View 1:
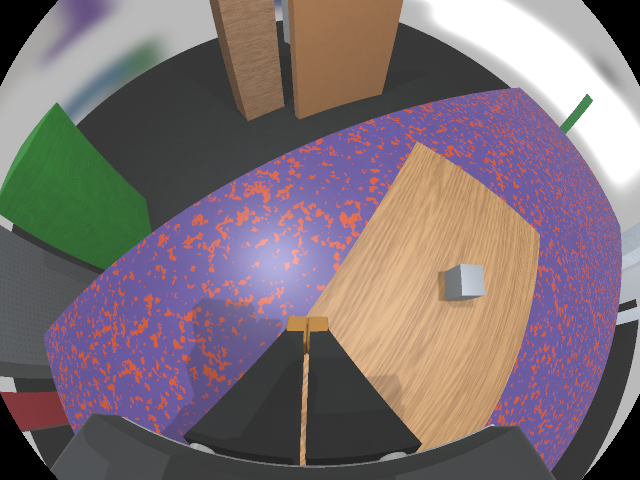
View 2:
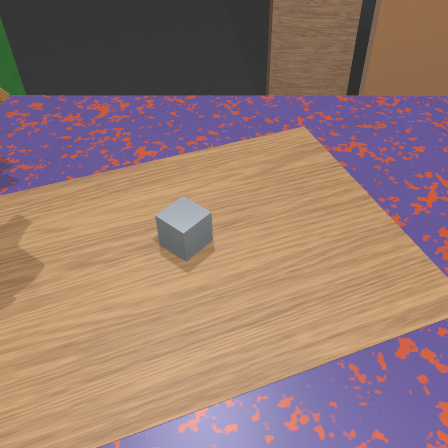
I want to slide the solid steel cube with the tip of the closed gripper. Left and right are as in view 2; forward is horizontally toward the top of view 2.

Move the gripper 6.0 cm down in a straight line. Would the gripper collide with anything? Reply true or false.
false
